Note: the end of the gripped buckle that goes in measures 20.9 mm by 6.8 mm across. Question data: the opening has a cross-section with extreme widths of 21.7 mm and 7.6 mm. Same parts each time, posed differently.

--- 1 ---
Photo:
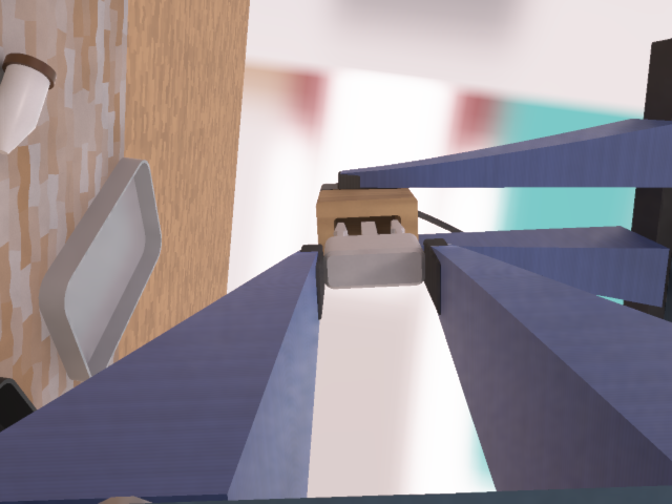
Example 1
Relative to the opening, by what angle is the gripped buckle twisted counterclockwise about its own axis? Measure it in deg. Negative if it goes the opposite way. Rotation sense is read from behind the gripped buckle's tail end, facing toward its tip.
0

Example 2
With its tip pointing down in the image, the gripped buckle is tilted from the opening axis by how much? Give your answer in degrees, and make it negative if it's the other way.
0

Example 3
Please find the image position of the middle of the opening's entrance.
x=367, y=228

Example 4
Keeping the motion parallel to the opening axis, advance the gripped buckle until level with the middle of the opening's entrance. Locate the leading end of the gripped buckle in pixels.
x=367, y=228

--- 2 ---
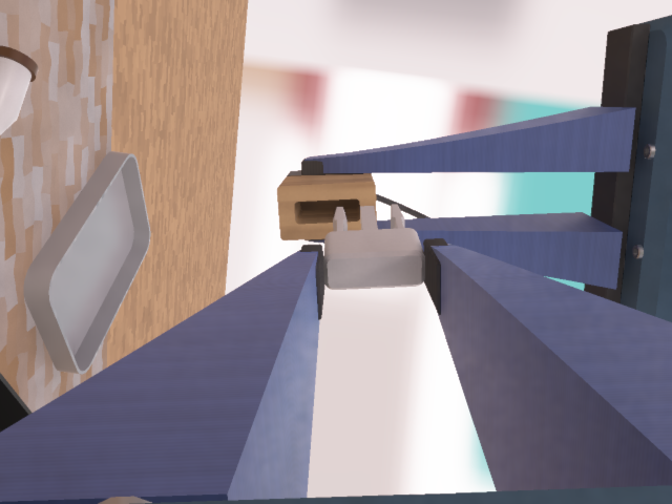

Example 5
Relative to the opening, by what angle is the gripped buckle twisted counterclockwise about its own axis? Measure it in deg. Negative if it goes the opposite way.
0

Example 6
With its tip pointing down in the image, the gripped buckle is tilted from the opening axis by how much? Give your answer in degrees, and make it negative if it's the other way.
-8

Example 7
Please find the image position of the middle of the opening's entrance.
x=327, y=211

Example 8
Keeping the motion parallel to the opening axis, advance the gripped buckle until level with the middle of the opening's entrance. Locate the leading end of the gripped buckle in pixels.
x=365, y=208

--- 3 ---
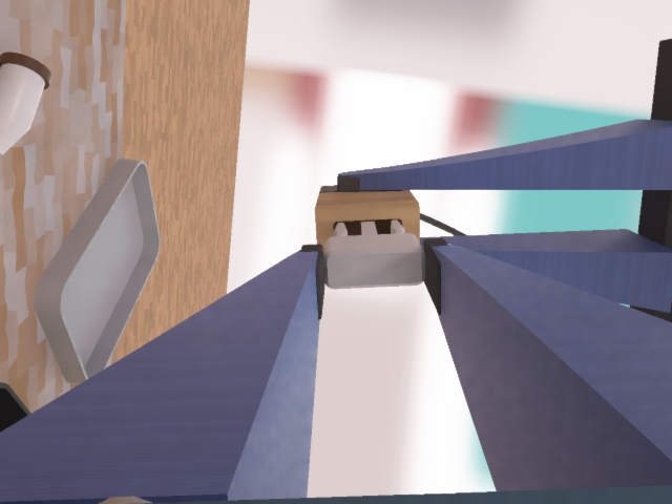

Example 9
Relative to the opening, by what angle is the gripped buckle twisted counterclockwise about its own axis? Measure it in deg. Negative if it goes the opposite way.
0

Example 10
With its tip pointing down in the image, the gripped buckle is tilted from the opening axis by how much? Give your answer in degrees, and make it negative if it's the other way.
0

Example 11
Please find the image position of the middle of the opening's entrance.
x=367, y=231

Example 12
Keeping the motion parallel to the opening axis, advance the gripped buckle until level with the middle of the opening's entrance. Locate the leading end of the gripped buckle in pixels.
x=367, y=231

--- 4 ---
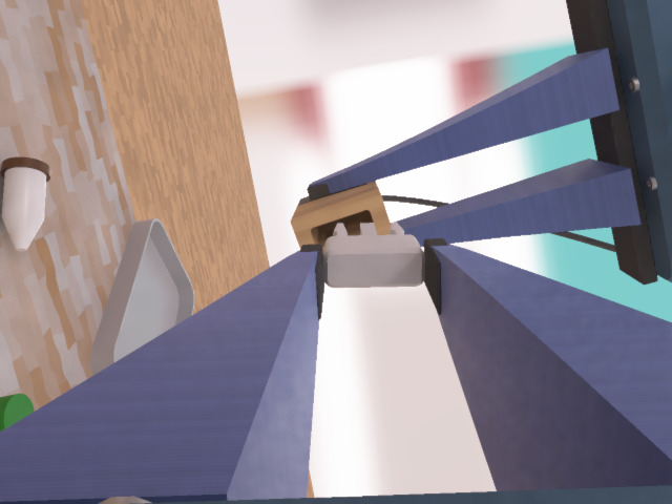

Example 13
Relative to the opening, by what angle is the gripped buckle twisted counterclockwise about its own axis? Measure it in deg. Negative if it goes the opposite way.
-18

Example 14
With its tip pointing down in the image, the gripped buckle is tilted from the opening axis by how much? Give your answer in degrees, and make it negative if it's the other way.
0

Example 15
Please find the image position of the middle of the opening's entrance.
x=342, y=229

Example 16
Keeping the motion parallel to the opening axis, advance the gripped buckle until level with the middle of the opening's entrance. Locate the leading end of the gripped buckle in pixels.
x=364, y=221

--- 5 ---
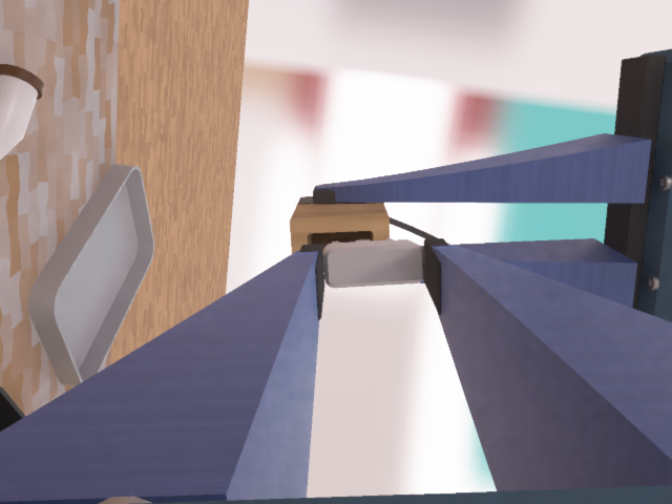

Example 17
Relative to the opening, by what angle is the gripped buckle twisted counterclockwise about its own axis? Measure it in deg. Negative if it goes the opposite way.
0

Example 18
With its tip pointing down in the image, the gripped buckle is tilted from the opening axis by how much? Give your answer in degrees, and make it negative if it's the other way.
9

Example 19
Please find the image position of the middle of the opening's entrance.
x=340, y=243

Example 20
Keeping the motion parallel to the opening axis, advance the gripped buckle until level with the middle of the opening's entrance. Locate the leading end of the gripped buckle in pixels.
x=361, y=244

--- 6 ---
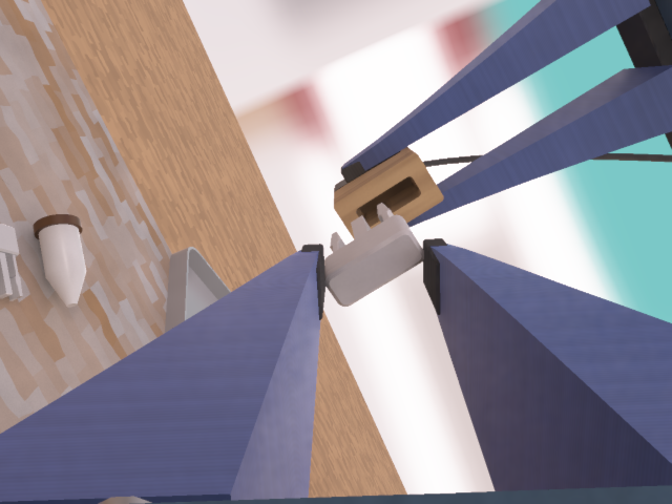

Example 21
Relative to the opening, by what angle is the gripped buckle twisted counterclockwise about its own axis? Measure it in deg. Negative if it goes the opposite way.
0

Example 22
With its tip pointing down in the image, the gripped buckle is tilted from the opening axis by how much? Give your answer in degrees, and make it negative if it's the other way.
-2

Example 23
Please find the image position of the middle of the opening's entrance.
x=388, y=202

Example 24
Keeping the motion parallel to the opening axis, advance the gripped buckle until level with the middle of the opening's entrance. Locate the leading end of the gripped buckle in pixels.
x=360, y=219

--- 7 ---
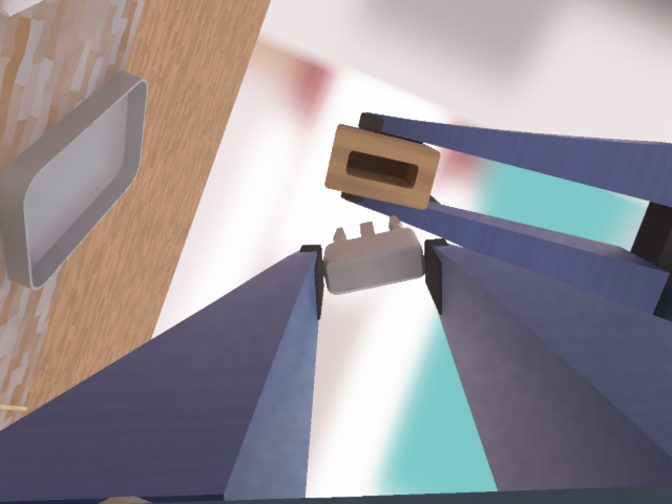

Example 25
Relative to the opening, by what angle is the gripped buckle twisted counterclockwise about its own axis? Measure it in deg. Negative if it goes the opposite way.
25

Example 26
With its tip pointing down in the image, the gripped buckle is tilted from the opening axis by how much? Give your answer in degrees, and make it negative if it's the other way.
0

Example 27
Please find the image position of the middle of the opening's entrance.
x=381, y=169

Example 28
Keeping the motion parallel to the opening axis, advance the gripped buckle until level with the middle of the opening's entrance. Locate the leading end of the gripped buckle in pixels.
x=367, y=231

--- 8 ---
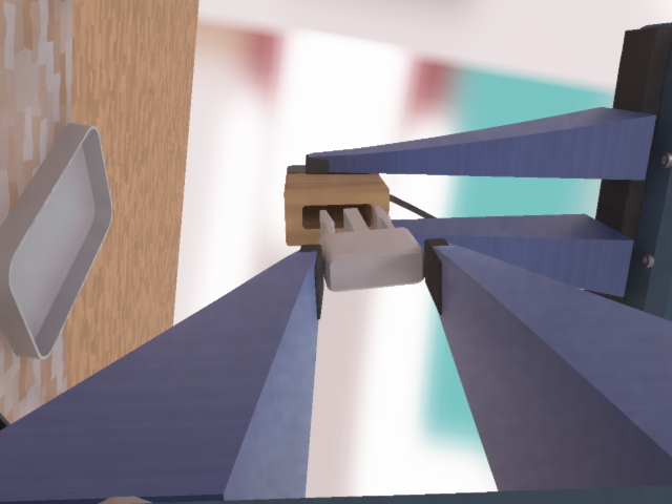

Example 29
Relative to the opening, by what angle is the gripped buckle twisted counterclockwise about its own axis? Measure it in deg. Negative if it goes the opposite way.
2

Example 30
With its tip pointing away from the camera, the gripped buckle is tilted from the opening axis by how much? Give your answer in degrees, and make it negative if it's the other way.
-5

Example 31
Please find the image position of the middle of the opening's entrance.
x=337, y=216

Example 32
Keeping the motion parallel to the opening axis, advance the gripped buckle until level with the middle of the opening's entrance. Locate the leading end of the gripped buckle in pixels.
x=349, y=217
